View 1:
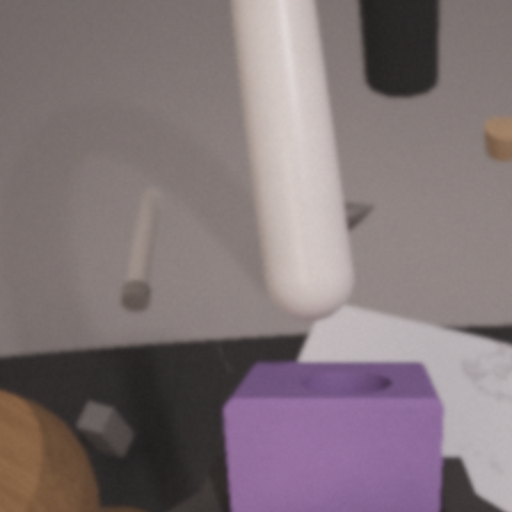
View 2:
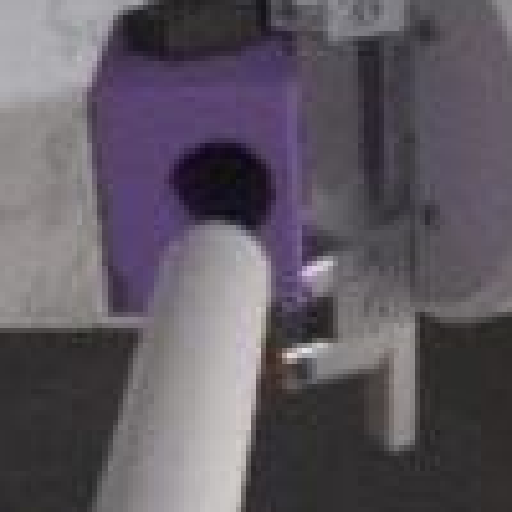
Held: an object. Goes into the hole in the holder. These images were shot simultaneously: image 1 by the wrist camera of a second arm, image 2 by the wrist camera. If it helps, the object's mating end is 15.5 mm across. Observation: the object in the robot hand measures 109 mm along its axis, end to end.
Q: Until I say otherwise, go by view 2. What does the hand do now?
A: Swing the object's rear end 6 degrees to the right and 8 degrees toward the viewer, pivoting on its tip. Shift the object 5.4 mm toward the viewer. Then push it straight in.

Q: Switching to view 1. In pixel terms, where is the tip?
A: [315, 320]

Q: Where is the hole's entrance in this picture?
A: [346, 382]

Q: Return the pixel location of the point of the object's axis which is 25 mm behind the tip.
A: [296, 183]

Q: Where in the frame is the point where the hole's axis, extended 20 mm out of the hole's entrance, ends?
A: [345, 271]

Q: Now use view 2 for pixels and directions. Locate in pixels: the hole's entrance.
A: [220, 192]

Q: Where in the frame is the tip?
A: [219, 252]

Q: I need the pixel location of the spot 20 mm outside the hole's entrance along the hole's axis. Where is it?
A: [221, 237]

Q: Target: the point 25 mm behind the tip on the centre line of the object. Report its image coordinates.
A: [201, 343]

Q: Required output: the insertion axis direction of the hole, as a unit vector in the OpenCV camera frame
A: [0.04, -0.51, 0.86]

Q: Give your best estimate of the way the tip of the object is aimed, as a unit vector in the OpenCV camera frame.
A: [0.14, -0.63, 0.77]

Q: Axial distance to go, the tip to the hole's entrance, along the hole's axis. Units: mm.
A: 11.2 mm

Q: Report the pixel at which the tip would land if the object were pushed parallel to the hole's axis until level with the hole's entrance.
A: [219, 226]

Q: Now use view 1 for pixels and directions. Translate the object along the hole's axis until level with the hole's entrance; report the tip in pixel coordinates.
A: [316, 381]
